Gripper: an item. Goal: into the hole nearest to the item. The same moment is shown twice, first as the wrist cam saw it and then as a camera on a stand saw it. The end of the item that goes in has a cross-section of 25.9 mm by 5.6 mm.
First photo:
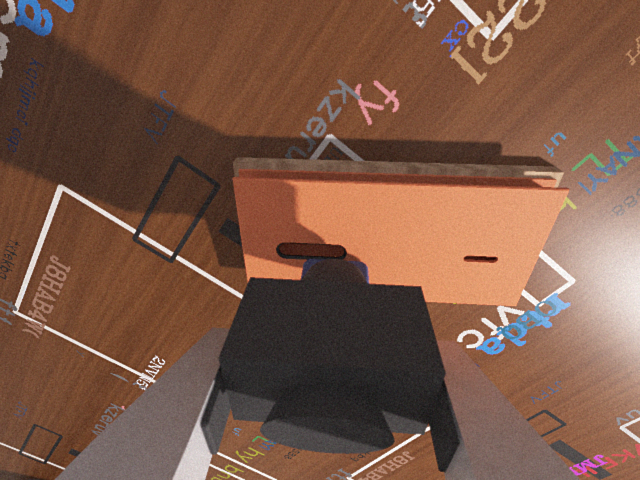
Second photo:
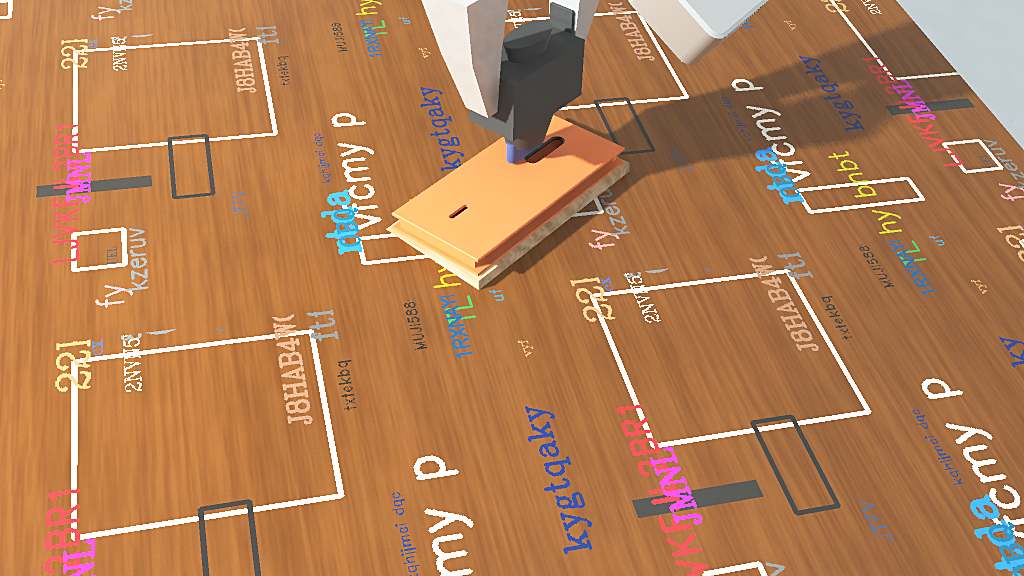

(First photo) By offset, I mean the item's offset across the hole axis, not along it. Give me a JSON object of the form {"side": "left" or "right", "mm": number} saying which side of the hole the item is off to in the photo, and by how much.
{"side": "right", "mm": 10}
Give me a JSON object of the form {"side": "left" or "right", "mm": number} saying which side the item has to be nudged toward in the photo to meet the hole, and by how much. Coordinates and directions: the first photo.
{"side": "left", "mm": 10}
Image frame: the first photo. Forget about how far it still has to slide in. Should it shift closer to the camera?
Yes
